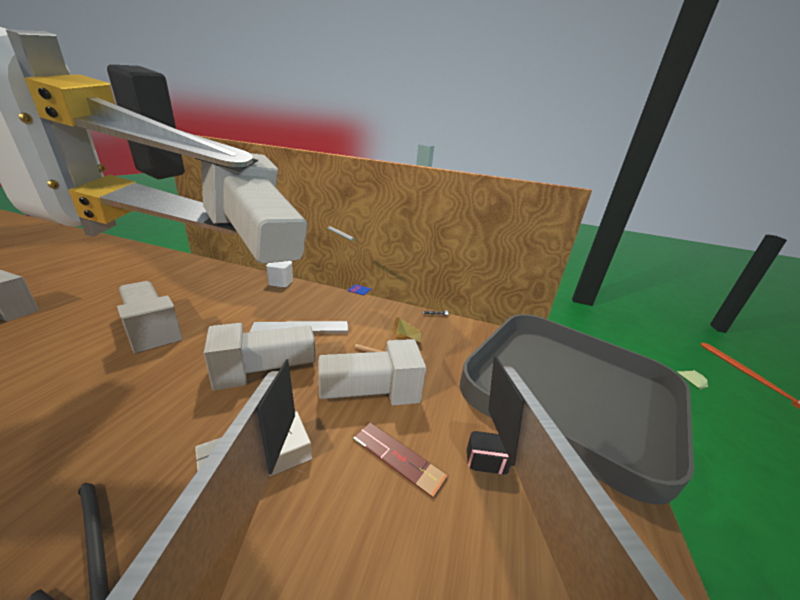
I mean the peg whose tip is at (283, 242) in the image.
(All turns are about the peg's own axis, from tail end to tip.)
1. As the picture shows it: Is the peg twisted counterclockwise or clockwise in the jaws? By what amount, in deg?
Clockwise, 4 deg
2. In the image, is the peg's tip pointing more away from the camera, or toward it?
Toward
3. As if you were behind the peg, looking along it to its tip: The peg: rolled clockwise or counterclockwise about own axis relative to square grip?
Counterclockwise
